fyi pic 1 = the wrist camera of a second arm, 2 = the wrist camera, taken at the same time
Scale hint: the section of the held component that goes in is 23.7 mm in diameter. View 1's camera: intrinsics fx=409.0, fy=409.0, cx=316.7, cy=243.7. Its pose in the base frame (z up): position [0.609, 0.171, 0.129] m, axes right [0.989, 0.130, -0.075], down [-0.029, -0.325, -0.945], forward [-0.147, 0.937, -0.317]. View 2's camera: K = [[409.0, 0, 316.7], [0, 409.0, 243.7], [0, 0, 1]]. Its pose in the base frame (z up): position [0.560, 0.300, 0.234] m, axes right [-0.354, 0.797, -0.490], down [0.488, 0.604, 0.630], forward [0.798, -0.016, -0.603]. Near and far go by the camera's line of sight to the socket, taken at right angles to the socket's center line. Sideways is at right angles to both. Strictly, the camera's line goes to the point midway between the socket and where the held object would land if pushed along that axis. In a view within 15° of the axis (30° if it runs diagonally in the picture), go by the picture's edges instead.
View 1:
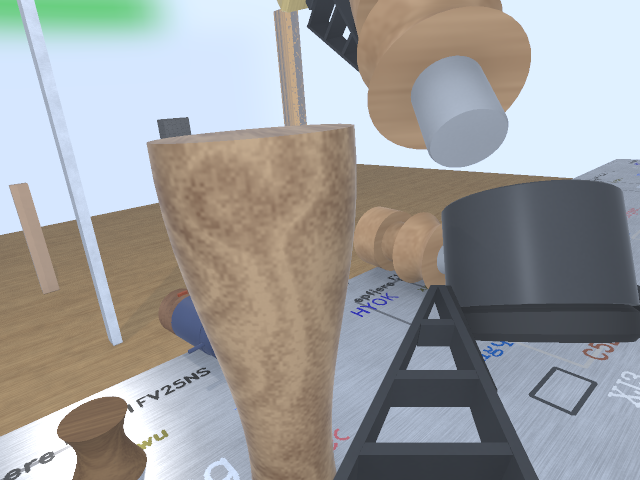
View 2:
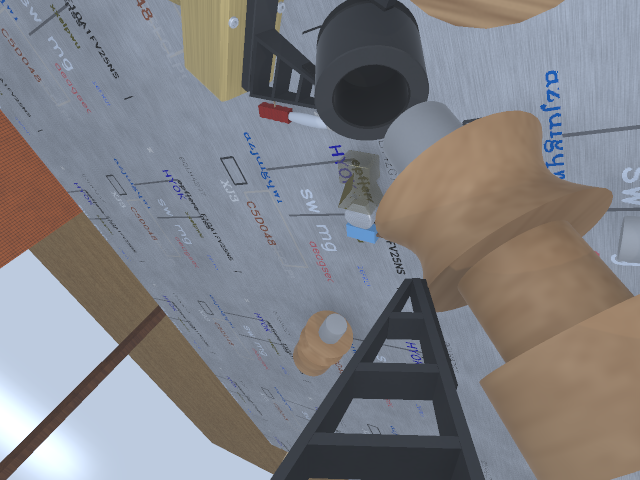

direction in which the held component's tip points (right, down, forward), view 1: [0.08, 0.82, -0.56]
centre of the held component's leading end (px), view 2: (414,131)
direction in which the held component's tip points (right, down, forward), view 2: [-0.38, -0.79, 0.49]
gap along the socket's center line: 24 mm
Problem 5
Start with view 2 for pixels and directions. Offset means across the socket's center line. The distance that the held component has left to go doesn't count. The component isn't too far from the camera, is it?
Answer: No, it isn't.
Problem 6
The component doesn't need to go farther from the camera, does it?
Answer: Yes, it does.
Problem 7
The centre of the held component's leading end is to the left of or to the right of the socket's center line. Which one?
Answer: right
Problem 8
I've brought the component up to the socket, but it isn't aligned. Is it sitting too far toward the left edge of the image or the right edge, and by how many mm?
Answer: The right edge, 14 mm
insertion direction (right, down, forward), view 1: [0.00, 0.98, -0.19]
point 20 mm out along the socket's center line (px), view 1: (517,135)
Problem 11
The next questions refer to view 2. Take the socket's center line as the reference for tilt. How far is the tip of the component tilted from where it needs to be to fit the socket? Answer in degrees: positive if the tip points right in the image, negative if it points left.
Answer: -23.0°
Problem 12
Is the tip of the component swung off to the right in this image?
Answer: No.
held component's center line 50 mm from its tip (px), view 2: (509,255)
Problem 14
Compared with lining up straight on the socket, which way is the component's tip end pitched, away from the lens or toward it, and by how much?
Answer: Toward the lens, 6.0°
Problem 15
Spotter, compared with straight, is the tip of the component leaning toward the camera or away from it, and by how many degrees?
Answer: Toward the camera, 6.0°
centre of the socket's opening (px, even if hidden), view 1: (524,206)
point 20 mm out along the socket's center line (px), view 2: (373,137)
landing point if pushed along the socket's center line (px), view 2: (408,84)
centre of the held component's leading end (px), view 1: (468,140)
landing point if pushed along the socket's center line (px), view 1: (474,217)
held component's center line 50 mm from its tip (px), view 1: (428,47)
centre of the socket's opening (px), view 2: (370,99)
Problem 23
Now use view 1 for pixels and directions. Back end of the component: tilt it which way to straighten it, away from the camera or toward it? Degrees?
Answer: Toward the camera, 19.6°
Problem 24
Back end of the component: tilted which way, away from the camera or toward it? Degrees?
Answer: Away from the camera, 19.6°
